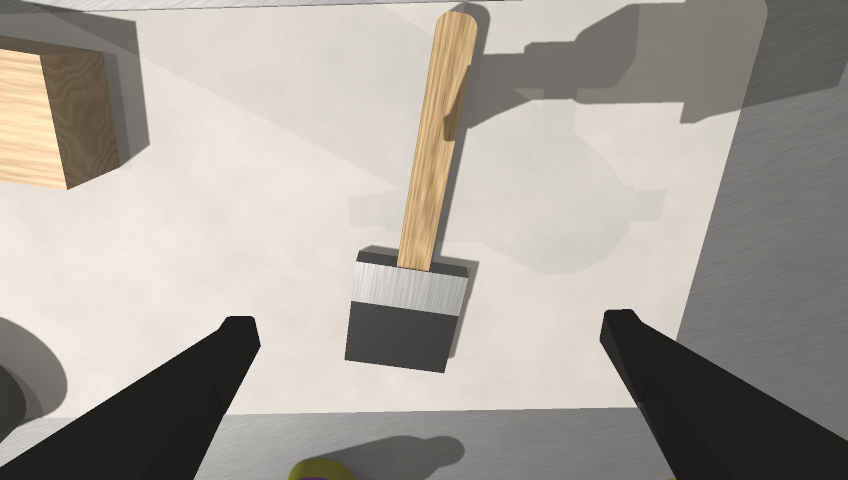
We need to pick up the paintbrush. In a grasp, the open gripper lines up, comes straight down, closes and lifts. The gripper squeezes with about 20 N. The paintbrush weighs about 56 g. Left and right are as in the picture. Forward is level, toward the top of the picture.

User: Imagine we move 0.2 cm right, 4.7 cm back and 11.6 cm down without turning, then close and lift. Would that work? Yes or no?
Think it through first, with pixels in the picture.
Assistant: Open fingertips: [345, 273] and [515, 270]
Their height above the table: 0.6 cm
Way in: clear.
The fingers overlap it by 0.7 cm from their tips.
Width at the pads: 6.4 cm
Once gripped, the pads press on it head-on.
Weight: about 56 g
Center of mass: [413, 262], 0.6 cm horizontally from the middle of where it's gripped
The pads can hold that.
Answer: Yes
